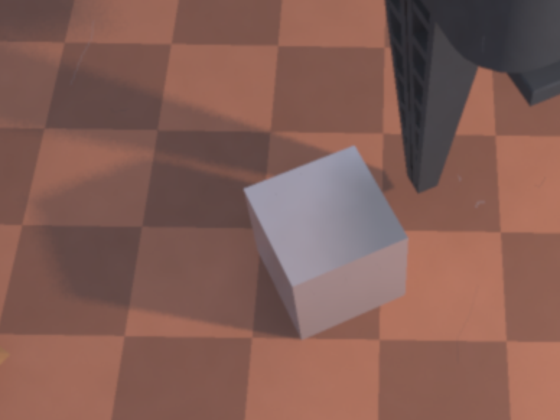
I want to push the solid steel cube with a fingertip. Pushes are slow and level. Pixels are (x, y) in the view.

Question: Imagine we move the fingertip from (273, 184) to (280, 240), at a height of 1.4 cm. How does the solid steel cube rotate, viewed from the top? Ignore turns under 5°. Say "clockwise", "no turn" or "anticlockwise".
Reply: anticlockwise
